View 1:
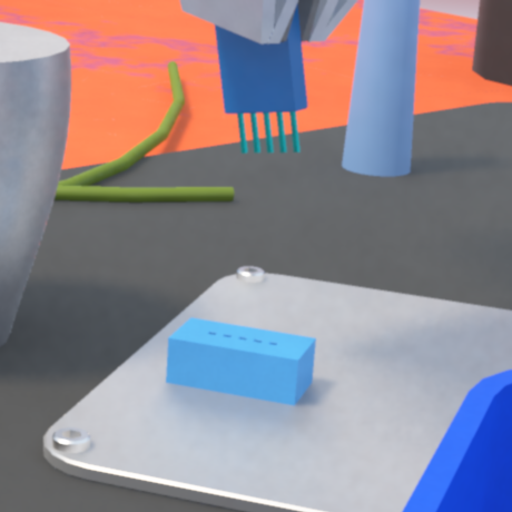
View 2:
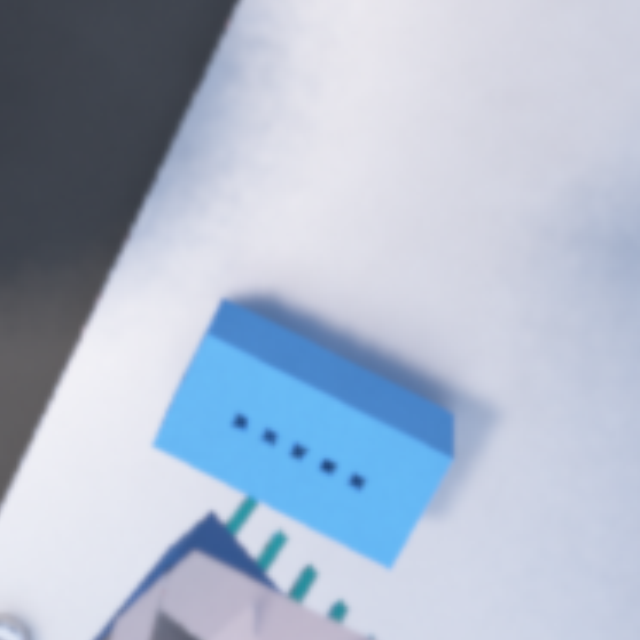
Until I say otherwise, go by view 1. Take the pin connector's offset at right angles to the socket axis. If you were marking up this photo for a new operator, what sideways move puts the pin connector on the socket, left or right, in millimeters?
Left, 2.2 mm

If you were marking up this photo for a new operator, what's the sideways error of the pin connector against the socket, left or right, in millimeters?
Right, 2.2 mm

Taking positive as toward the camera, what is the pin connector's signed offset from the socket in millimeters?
-8.6 mm

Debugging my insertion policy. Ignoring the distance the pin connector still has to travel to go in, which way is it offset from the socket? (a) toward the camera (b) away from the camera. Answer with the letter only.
b

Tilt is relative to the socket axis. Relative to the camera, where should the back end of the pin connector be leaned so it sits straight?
Toward the camera

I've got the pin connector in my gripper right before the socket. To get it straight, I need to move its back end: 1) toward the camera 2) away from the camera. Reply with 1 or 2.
1

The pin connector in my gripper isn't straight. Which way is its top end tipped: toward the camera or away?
Away from the camera.

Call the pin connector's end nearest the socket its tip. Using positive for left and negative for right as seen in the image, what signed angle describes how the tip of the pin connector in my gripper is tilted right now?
-10.4°

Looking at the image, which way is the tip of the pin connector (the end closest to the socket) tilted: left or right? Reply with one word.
right

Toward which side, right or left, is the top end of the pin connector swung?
left
